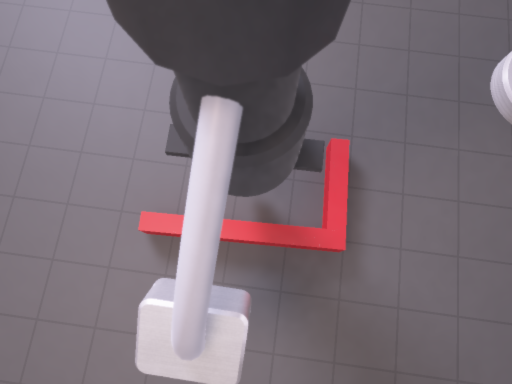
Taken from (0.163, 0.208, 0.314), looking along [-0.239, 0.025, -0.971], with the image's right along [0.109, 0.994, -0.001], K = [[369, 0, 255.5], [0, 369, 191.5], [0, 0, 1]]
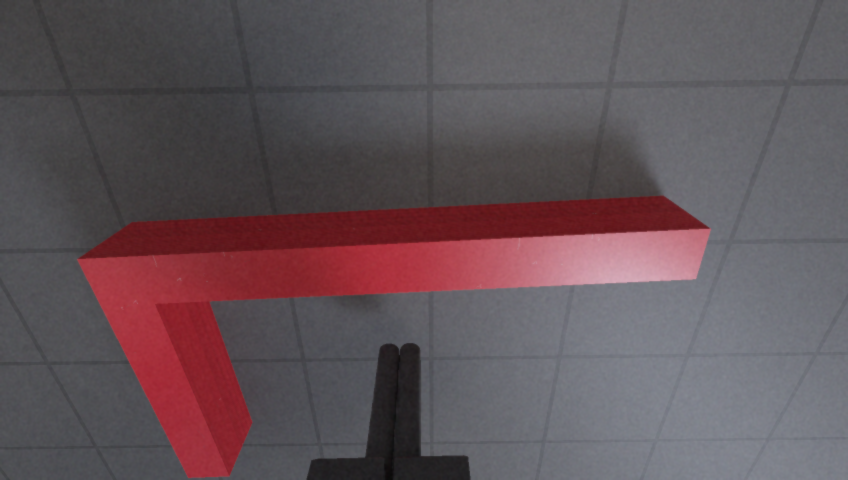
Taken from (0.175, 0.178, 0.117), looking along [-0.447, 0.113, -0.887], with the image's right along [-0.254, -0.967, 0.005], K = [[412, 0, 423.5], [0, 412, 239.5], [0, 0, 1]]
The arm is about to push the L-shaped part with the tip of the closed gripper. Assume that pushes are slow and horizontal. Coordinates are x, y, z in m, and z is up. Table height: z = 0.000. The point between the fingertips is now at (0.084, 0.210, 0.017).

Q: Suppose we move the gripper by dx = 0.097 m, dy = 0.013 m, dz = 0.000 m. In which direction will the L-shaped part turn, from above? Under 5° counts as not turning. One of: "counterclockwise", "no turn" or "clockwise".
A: counterclockwise

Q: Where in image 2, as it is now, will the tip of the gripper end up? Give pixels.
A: (223, 55)

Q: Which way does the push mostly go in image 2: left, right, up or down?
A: up

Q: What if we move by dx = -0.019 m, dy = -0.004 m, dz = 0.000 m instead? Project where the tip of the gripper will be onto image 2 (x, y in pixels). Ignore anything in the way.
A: (426, 398)

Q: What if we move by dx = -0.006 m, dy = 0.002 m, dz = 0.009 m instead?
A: (397, 398)

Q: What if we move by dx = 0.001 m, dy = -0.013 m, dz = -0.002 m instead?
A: (439, 346)

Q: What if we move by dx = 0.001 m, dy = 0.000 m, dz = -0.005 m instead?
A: (400, 348)
